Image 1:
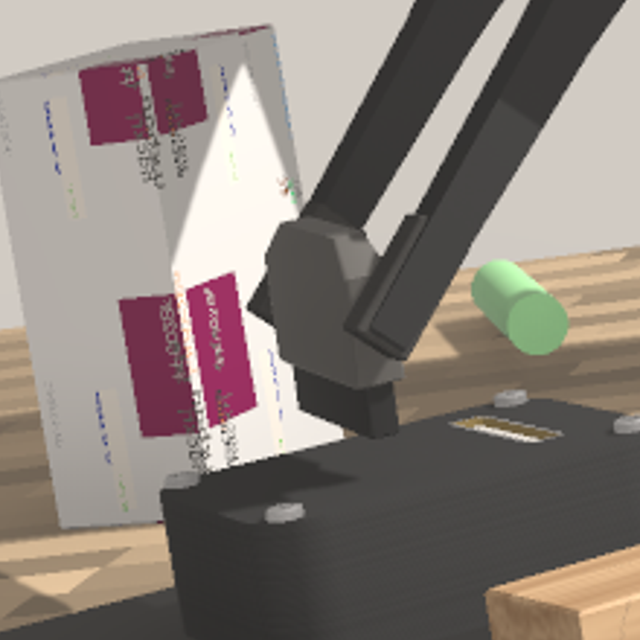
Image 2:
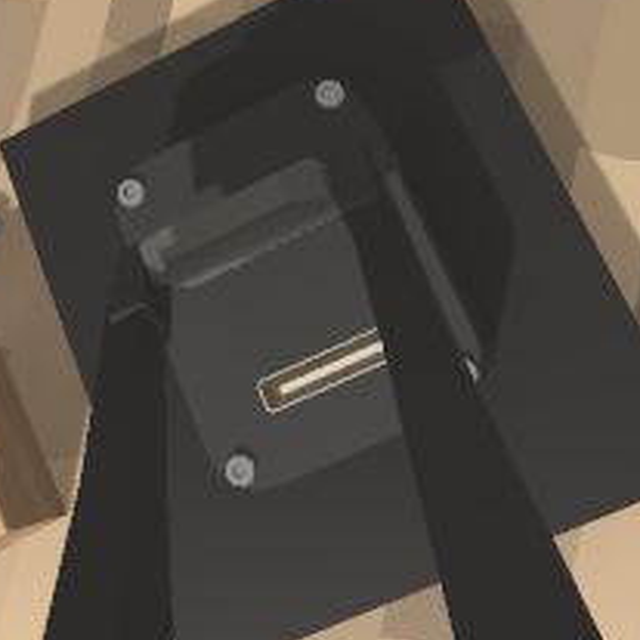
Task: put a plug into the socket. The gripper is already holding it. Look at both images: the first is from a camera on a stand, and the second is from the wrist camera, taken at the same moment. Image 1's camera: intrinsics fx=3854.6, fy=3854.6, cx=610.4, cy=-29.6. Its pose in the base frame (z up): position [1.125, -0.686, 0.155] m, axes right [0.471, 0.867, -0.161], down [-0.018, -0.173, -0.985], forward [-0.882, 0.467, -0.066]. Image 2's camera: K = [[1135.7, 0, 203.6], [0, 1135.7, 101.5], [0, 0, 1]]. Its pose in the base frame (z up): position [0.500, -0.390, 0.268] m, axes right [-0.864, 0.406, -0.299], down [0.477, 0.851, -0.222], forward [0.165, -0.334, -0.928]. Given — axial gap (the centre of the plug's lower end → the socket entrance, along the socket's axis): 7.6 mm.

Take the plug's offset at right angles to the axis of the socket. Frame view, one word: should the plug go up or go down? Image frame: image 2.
down
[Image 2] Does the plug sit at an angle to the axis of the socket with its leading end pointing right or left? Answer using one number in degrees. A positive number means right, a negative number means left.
3.0
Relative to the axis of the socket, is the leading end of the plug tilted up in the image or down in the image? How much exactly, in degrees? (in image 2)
Up, 1.5°
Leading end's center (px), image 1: [348, 421]
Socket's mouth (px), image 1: [505, 429]
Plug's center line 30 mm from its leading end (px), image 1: [323, 245]
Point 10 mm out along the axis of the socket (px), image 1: [495, 371]
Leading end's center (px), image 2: [275, 234]
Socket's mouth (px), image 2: [337, 364]
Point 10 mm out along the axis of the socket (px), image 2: [327, 364]
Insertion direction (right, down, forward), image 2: [0.30, 0.22, 0.93]
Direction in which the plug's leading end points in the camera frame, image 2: [0.35, 0.19, 0.92]
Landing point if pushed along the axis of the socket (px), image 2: [284, 238]
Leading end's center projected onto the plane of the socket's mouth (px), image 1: [356, 466]
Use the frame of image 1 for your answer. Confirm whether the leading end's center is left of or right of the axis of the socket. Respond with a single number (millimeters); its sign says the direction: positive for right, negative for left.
-25.7
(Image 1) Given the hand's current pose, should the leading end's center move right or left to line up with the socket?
Right
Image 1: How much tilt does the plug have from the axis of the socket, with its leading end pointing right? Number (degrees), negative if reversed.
-1.4
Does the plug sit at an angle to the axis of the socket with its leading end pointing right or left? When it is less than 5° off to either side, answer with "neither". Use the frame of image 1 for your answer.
neither
